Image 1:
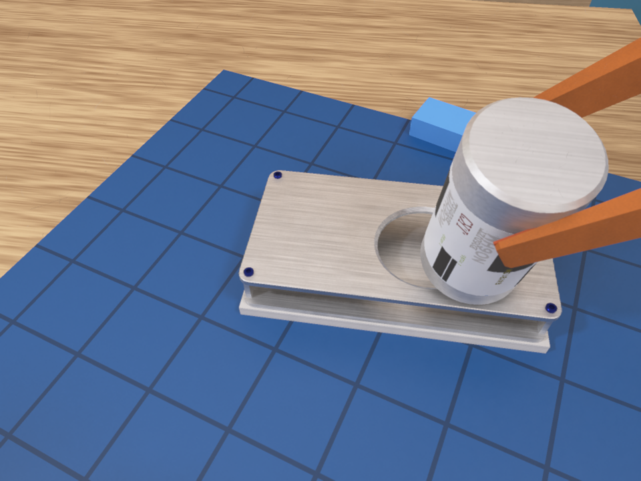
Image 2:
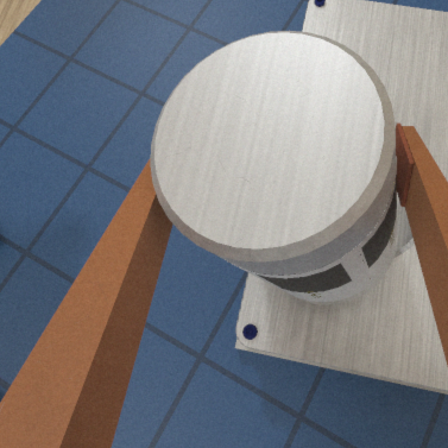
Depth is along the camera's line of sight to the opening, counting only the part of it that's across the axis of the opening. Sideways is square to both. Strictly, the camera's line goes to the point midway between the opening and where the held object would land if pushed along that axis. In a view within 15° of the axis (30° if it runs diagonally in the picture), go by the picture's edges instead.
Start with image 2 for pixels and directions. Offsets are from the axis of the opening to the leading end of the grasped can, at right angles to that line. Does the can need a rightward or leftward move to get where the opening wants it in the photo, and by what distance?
Rightward, 5.8 mm
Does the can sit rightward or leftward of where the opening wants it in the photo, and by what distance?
Leftward, 5.8 mm
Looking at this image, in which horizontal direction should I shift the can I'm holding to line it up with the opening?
To the right.
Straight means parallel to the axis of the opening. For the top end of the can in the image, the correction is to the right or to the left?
right
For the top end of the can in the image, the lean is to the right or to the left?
left
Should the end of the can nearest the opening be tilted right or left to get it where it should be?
left
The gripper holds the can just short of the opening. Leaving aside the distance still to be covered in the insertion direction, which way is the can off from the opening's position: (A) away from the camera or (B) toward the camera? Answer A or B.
B
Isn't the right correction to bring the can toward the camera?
No
